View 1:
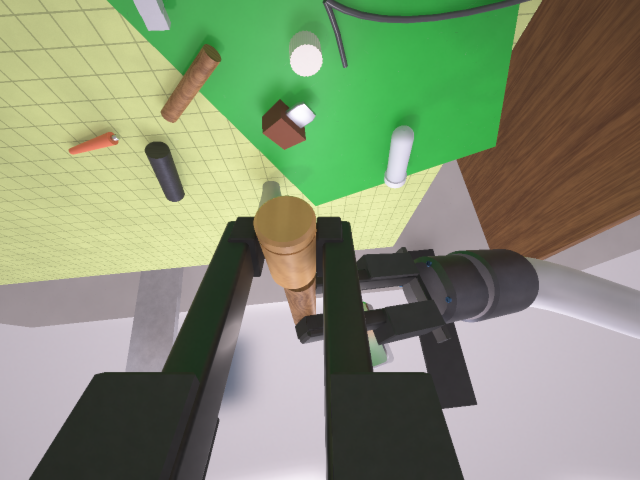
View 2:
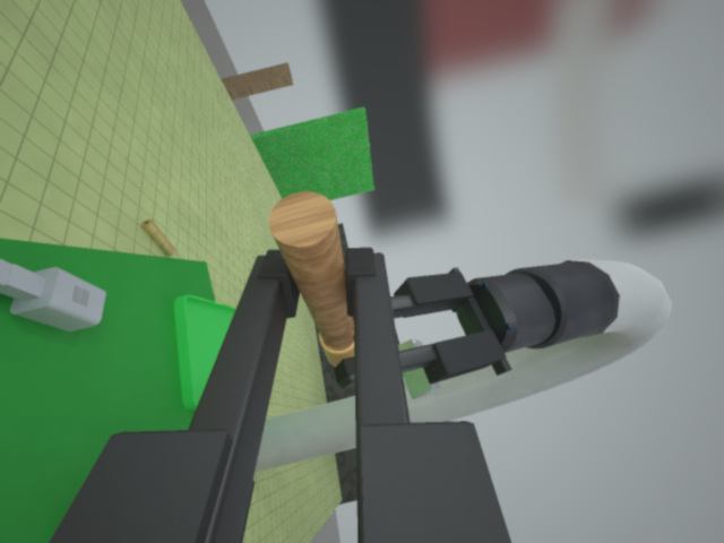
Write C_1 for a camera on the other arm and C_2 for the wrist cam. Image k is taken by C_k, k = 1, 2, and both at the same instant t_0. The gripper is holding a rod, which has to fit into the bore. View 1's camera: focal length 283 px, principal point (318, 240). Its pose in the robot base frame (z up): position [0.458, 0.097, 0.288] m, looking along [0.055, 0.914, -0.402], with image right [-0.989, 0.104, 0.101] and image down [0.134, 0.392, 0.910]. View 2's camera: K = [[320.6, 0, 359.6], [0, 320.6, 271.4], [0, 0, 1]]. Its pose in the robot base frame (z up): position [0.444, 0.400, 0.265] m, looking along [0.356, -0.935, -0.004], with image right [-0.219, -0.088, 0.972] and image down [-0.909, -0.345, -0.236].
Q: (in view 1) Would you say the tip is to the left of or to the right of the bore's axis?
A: right

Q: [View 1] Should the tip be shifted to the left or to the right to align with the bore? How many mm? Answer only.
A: 1.7 mm left

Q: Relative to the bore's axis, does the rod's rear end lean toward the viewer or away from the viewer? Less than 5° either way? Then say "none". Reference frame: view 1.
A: none

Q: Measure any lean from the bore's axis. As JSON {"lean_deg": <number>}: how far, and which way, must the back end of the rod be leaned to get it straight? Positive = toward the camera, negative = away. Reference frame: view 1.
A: {"lean_deg": 2}
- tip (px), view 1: (298, 275)
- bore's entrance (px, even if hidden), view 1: (293, 266)
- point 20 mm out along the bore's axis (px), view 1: (296, 282)
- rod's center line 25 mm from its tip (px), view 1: (300, 291)
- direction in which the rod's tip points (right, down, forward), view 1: [0.01, -0.48, -0.88]
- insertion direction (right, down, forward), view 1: [0.00, -0.50, -0.87]
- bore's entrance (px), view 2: (338, 333)
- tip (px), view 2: (337, 330)
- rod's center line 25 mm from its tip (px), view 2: (332, 313)
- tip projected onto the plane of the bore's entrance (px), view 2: (338, 336)
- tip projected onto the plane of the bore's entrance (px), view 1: (296, 266)

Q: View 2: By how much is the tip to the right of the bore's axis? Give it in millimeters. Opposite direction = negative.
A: -0.4
